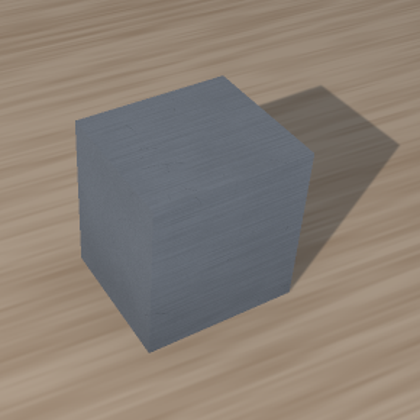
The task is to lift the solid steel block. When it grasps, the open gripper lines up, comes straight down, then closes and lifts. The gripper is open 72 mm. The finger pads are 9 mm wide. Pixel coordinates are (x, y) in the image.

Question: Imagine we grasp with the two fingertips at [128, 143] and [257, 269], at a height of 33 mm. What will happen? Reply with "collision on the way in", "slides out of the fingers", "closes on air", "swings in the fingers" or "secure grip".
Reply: secure grip
